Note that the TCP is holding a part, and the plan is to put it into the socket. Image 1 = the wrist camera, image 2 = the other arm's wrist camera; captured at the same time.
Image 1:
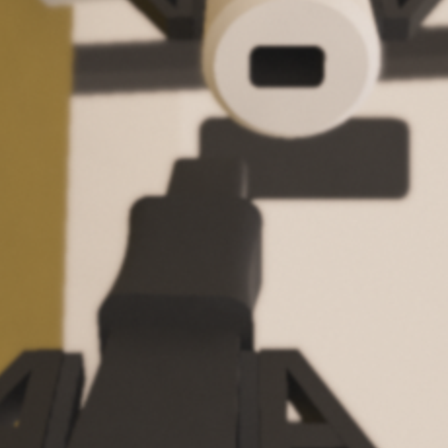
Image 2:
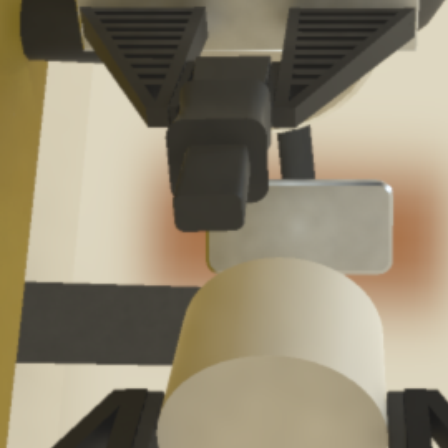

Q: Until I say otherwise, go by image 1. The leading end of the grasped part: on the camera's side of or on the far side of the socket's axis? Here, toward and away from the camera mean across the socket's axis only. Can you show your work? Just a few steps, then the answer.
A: Tip at (210, 176), socket at (287, 67)
Gap along the axis ≈ 18.2 mm
Pushed straight in, it lands at (213, 118)
Its miss has a component of 51.0 px away from the camera
Scale that way ≈ 4.82 px/mm
Offset = 51.0 / 4.82 = 10.6 mm
Answer: far side
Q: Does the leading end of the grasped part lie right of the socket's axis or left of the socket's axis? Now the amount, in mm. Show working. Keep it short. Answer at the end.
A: Tip at (210, 176), socket at (287, 67)
Gap along the axis ≈ 18.2 mm
Pushed straight in, it lands at (213, 118)
Its miss has a component of 73.8 px left
Scale that way ≈ 5.59 px/mm
Offset = 73.8 / 5.59 = 13.2 mm
Answer: 13.2 mm left
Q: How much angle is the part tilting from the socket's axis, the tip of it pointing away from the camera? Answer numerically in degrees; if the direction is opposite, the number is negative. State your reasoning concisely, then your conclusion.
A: Tip at (210, 176)
50 mm back along its center line: (170, 385)
If it were straight, that would be at (196, 414)
The difference has a component of 27.3 px towards the camera
At about 5.94 px/mm, that's 27.3 / 5.94 = 4.6 mm
Its back end leans asin(4.6 / 50) = 5° that way, so its tip points away from the camera
Answer: +5
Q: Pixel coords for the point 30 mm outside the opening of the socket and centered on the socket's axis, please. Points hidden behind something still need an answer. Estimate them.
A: (293, 163)
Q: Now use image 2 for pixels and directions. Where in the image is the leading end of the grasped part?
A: (208, 213)
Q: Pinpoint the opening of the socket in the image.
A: (279, 330)
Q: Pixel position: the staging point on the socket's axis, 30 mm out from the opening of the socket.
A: (290, 226)
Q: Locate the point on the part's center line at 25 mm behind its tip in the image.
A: (219, 154)
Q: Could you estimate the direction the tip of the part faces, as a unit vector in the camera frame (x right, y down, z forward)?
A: [0.06, 0.42, -0.91]
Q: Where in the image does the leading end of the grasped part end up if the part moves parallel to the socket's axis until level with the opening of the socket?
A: (191, 277)
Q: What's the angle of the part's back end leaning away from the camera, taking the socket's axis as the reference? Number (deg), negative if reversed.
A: +6
